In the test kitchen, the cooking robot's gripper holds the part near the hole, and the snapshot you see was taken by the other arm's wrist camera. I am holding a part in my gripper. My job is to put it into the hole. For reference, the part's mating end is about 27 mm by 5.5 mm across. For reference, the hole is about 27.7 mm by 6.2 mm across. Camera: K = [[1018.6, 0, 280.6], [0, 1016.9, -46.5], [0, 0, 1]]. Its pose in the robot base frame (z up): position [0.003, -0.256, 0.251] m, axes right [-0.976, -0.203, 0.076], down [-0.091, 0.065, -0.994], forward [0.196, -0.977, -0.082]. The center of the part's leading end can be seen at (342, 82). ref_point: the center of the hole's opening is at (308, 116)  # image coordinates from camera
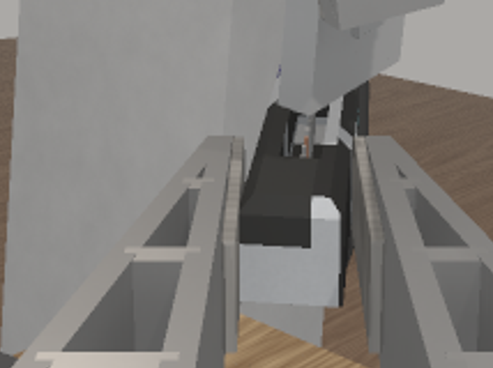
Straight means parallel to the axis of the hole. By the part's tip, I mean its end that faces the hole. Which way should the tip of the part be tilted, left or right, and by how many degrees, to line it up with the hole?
Right, 5 degrees

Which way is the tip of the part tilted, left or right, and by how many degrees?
Left, 5 degrees

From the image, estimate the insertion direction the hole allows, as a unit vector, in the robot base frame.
[-0.04, -0.22, -0.97]

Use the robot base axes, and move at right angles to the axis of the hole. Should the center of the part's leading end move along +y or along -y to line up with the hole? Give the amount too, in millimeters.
4 mm -y

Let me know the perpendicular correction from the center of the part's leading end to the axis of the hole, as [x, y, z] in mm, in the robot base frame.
[6.1, -4.5, 0.8]

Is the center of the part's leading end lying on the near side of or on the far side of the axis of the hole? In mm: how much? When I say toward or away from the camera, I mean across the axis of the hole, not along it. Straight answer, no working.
6 mm to the near side

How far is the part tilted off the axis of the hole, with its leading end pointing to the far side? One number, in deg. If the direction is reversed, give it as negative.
0

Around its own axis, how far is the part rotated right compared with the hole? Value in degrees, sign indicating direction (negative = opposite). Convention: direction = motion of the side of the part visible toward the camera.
-28

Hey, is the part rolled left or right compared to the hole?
Left

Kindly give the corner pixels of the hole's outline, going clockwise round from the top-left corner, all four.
(297, 80), (333, 81), (321, 158), (279, 156)

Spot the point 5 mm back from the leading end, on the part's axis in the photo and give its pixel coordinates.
(345, 52)

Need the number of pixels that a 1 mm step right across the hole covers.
6.2

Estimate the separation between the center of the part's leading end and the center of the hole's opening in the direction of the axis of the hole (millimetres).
8

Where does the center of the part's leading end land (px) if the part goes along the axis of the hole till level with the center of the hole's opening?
(341, 132)

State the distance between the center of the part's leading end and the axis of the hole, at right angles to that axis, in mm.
8
